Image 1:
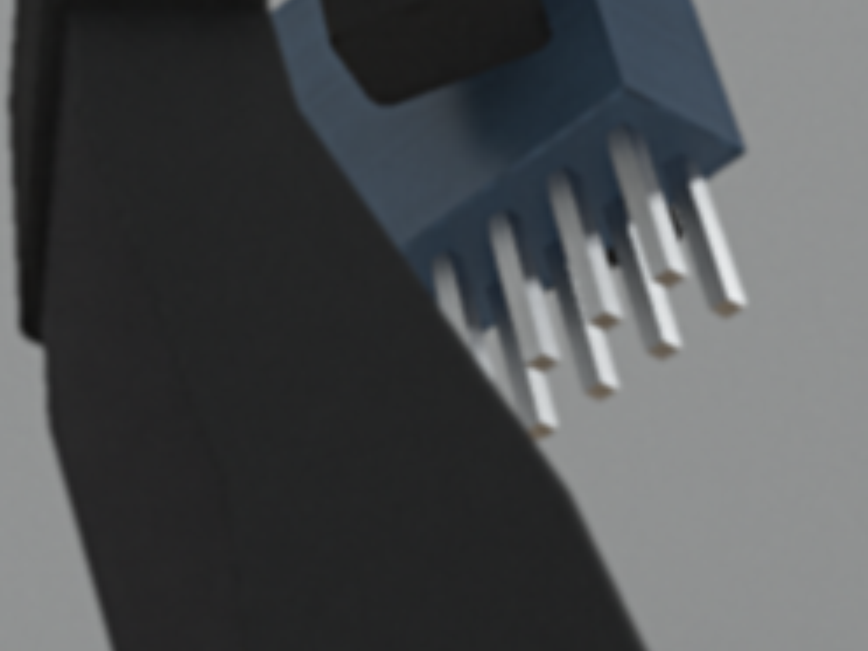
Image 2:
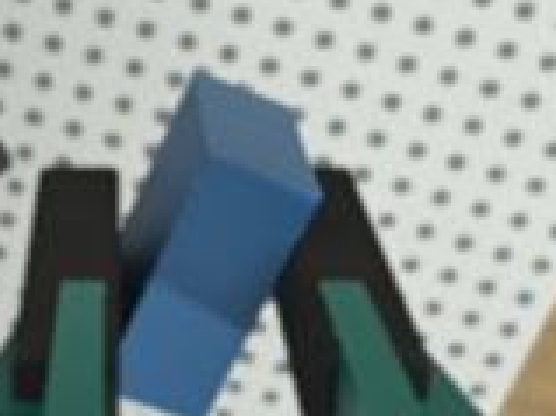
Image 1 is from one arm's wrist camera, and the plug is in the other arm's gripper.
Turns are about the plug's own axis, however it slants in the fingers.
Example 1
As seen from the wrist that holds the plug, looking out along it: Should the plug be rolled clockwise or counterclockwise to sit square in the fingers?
Counterclockwise

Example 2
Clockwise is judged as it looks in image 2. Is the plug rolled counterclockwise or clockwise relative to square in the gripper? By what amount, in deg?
22° clockwise
